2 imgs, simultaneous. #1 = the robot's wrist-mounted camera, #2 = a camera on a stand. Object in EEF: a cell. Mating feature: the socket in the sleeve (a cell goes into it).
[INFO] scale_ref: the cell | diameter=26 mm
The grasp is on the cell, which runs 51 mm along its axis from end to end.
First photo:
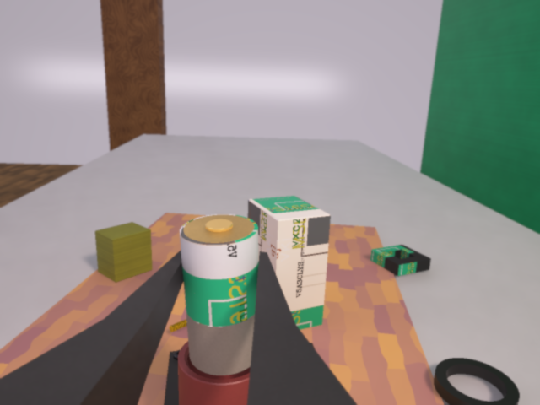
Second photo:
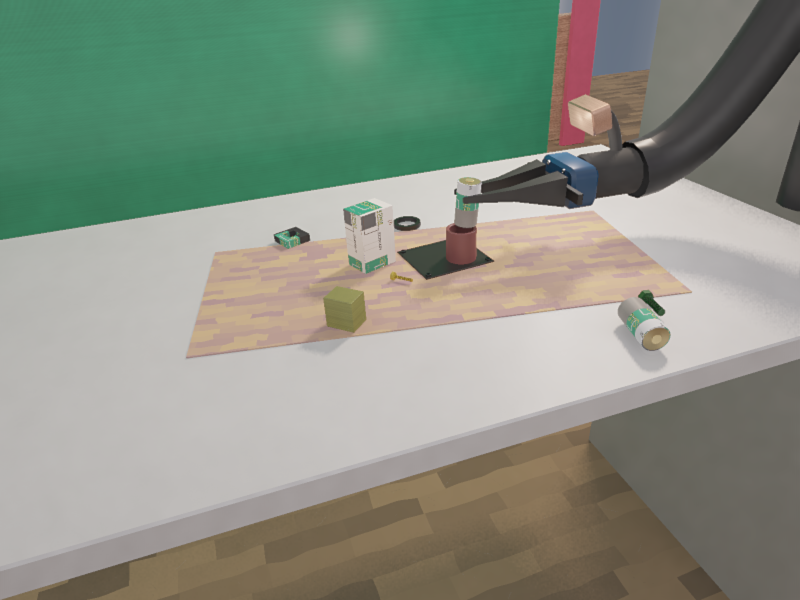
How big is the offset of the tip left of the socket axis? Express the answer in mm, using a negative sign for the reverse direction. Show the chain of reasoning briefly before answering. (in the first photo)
Tip at (224, 351), socket at (224, 353)
Gap along the axis ≈ 4.7 mm
Pushed straight in, it lands at (224, 362)
Its miss has a component of 1.0 px right
Scale that way ≈ 2.64 px/mm
Offset = 1.0 / 2.64 = 0.4 mm
=> -0.4
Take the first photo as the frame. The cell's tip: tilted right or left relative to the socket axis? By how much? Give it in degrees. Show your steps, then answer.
Tip at (224, 351)
50 mm back along its center line: (219, 227)
If it were straight, that would be at (226, 223)
The difference has a component of 6.8 px left
At about 2.99 px/mm, that's 6.8 / 2.99 = 2.3 mm
Its rear end leans asin(2.3 / 50) = 3° that way, so its tip points right
=> 3° right
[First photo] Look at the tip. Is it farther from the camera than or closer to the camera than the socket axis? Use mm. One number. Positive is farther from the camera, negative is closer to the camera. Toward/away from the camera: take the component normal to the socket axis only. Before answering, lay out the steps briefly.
The first photo: tip at (224, 351), socket at (224, 353)
The second photo: tip at (465, 223), socket at (461, 227)
Let g be the gap along the axis, d the offset away from the first photo's camera, and s the offset to the right in the first photo
s ≈ 0.4 mm
In the first photo it looks 0.7 mm out along the axis: 0.82 g + 0.57 d = 0.7
In the second photo it looks 4.6 mm across the axis (right is positive): -0.89 d - 0.45 s = 4.6
Solving: g = 4.6 mm, d = -5.4 mm
=> -5.4
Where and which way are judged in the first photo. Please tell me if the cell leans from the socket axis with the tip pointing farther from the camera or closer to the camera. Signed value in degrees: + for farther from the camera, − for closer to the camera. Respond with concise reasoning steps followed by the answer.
If it were straight, the cell would be seen about 55° from end-on
It's seen about 51° from end-on
Its rear end leans 55 - 51 = 4° closer to the camera, so its tip points farther from the camera
=> +4
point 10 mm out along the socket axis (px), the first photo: (224, 330)
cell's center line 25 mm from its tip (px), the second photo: (467, 202)
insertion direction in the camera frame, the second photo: [0.05, 0.86, 0.51]
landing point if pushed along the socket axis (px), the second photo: (465, 226)
